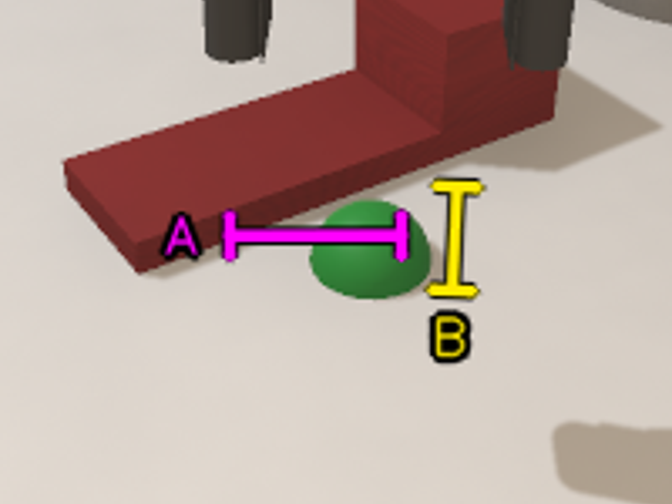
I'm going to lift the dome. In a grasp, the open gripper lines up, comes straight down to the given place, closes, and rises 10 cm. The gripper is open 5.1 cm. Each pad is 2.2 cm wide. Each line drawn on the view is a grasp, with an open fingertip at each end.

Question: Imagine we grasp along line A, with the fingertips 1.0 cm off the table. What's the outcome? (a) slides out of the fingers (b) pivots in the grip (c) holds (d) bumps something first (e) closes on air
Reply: d
